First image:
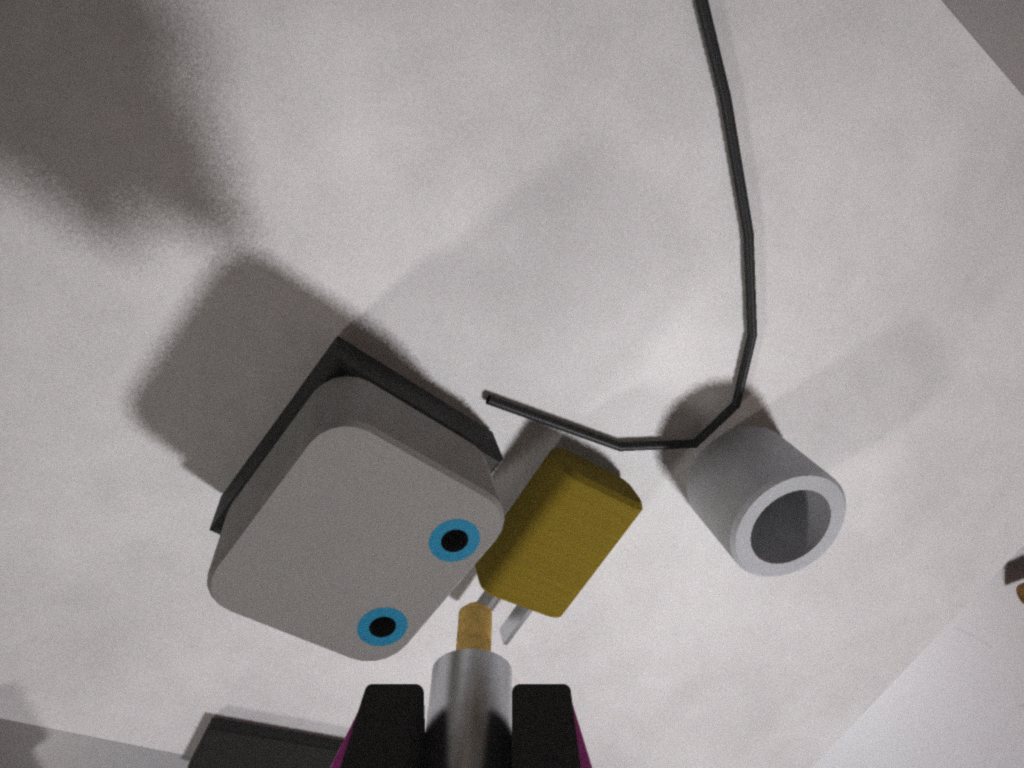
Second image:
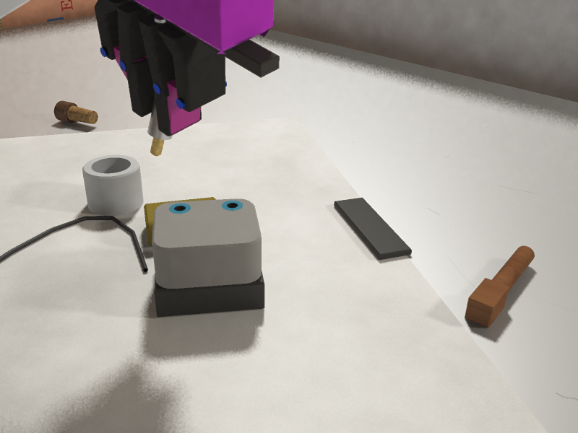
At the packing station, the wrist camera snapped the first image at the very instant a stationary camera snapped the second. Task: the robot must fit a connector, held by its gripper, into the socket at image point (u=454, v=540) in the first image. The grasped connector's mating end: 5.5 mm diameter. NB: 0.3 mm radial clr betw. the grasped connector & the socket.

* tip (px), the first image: (475, 609)
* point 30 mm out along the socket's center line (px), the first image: (476, 642)
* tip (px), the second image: (155, 154)

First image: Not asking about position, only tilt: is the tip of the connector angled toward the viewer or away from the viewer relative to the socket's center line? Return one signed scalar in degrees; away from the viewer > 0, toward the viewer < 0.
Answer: -9

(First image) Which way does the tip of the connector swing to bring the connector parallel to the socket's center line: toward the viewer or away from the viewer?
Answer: away
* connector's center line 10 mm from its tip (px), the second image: (159, 135)
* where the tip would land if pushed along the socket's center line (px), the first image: (448, 492)
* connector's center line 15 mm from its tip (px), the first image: (470, 697)

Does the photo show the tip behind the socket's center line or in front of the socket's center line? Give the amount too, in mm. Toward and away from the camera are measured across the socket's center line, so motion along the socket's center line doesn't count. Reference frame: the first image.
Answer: in front, 12.9 mm
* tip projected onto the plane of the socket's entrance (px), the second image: (161, 217)
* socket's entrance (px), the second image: (179, 208)
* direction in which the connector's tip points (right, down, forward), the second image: [-0.30, 0.83, 0.47]

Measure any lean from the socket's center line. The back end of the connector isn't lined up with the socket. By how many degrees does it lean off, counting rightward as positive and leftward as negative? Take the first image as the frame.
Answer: -14°

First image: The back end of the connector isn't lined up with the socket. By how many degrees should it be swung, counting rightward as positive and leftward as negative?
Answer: +14°

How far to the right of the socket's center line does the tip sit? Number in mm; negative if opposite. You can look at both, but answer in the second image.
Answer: -9.9

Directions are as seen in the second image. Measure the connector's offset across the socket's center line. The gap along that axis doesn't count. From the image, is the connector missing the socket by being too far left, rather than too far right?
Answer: Yes
